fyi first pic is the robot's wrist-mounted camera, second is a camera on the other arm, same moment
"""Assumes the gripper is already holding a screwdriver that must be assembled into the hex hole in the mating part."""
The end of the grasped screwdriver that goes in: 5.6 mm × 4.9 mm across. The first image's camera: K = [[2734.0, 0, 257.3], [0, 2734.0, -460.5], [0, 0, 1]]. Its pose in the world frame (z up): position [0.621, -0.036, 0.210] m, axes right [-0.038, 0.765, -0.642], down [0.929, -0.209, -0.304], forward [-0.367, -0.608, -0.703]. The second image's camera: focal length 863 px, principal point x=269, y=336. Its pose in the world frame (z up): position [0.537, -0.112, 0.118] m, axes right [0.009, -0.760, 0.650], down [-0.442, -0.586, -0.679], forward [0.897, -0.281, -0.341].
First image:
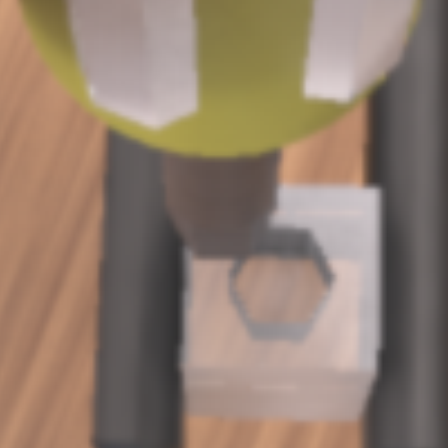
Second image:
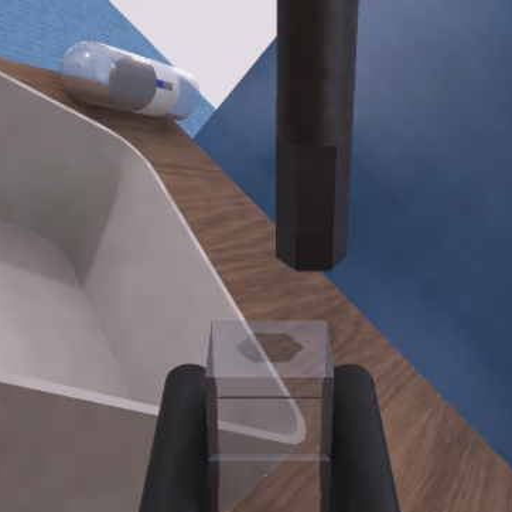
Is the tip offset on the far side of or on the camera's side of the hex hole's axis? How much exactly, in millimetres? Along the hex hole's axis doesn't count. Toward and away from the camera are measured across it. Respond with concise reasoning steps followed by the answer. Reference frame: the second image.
Tip at x=311, y=260, hex hole at x=269, y=347
Gap along the axis ≈ 8.8 mm
Pushed straight in, it lands at x=308, y=356
Its miss has a component of 9.0 px towards the camera
Scale that way ≈ 5.93 px/mm
Offset = 9.0 / 5.93 = 1.5 mm
Answer: 1.5 mm to the camera's side

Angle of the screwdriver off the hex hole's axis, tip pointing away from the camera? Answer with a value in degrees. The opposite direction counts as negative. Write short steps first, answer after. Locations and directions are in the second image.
Tip at x=311, y=260
10 mm back along its center line: x=314, y=135
If it were straight, that would be at x=314, y=135
The difference has a component of 0.0 px away from the camera
At about 3.87 px/mm, that's 0.0 / 3.87 = 0.0 mm
Its tail end leans asin(0.0 / 10) = 0° that way
Answer: 0

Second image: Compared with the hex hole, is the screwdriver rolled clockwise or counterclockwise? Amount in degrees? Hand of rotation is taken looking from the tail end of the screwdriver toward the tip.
2 deg counterclockwise

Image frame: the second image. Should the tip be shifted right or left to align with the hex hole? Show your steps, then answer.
Tip at x=311, y=260, hex hole at x=269, y=347
Gap along the axis ≈ 8.8 mm
Pushed straight in, it lands at x=308, y=356
Its miss has a component of 39.2 px right
Scale that way ≈ 11.79 px/mm
Offset = 39.2 / 11.79 = 3.3 mm
Answer: Left
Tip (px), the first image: x=222, y=211
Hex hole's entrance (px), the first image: x=281, y=274
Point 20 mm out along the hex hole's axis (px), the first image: x=289, y=203
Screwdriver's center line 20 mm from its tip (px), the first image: x=221, y=127
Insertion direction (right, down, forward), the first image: [-0.01, 0.41, 0.91]
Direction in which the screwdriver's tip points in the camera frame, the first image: [-0.01, 0.41, 0.91]
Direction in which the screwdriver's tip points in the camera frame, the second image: [0.00, 0.87, 0.49]
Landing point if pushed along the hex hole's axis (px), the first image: x=222, y=242
